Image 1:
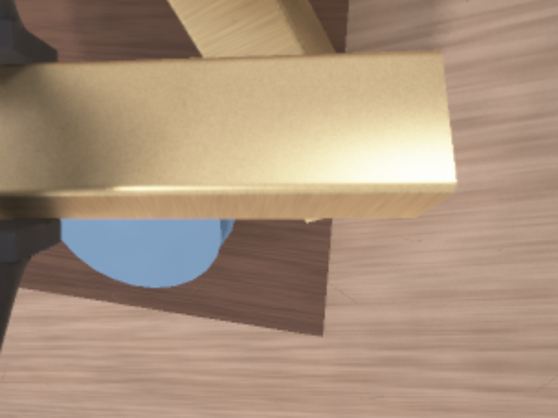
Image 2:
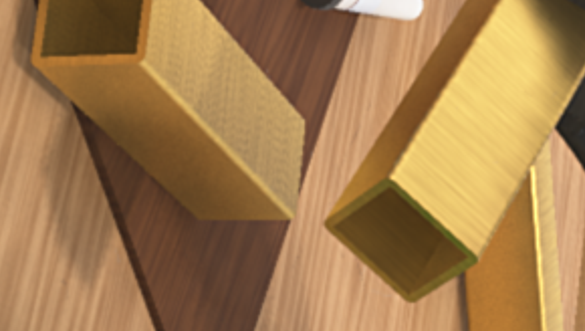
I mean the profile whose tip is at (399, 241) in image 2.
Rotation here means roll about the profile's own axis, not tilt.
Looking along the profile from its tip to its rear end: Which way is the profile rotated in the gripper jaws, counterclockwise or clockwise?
clockwise

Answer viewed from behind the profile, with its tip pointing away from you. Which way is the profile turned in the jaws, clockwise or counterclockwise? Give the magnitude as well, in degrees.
15.0° counterclockwise

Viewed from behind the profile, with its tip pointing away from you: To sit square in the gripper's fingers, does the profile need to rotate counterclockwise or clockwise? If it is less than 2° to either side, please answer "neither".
clockwise

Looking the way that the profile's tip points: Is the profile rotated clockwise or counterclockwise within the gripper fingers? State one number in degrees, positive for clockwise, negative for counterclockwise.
-15.0
